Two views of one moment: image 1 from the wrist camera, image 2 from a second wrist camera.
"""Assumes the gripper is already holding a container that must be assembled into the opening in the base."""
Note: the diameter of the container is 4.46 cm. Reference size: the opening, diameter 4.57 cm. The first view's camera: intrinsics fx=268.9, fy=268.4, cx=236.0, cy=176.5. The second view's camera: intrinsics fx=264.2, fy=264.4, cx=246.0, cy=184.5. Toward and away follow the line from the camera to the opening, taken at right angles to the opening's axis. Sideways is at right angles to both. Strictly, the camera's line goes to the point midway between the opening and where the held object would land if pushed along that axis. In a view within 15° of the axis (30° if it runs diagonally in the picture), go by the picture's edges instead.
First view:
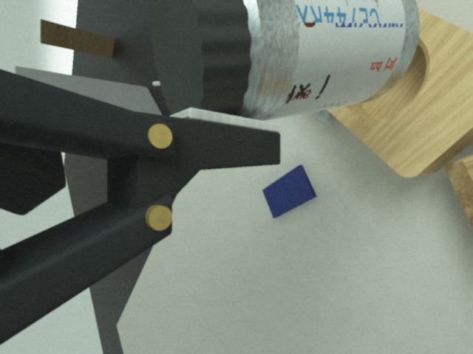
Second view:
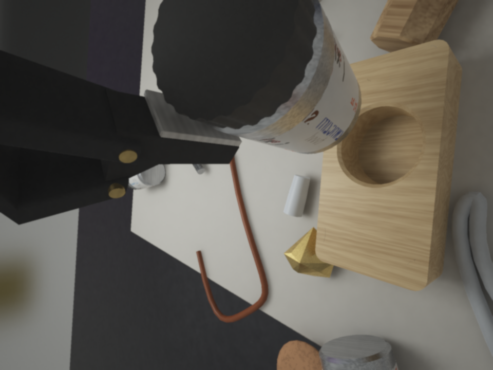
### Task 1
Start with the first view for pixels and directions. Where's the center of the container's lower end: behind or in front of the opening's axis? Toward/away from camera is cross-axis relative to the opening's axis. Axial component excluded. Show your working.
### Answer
The first view: leading end at [362, 44], opening at [376, 77]
The second view: leading end at [312, 108], opening at [376, 145]
Let g be the gap along the axis, d the offset away from the first view's camera, and s the offset downward in the first view
s ≈ -9.4 mm
In the first view it looks 11.0 mm out along the axis: 0.45 g + 0.89 d + 0.05 s = 11.0
In the second view it looks 33.1 mm out along the axis: 0.4 g - 0.41 d - 0.82 s = 33.1
Solving: g = 50.5 mm, d = -12.7 mm
=> in front

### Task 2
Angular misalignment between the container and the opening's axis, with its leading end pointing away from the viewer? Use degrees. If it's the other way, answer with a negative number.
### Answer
-3
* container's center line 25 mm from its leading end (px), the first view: [315, 46]
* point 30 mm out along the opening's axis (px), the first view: [350, 66]
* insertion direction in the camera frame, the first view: [0.77, -0.05, 0.64]
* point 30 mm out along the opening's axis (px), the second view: [351, 137]
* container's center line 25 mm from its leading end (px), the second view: [293, 93]
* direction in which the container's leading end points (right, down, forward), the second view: [0.52, -0.01, 0.86]
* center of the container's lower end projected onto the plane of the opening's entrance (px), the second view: [359, 127]
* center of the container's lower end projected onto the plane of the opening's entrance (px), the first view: [408, 69]
